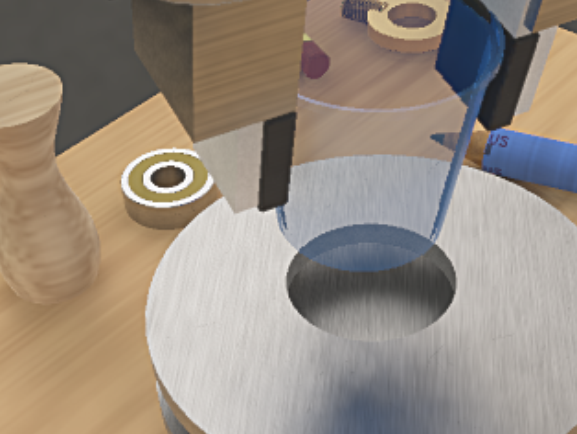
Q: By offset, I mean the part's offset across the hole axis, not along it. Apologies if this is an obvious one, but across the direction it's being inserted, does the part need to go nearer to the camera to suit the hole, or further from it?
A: further
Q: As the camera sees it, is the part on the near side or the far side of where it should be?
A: the near side
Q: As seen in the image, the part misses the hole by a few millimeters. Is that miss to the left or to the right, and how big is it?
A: To the left, 3.1 mm
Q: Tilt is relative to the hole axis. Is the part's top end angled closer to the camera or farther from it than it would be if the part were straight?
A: It's angled closer to the camera.
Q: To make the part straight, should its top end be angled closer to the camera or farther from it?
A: It should be angled farther from the camera.
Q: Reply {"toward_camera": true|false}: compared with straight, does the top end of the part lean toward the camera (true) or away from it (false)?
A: {"toward_camera": true}
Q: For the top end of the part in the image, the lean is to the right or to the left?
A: right
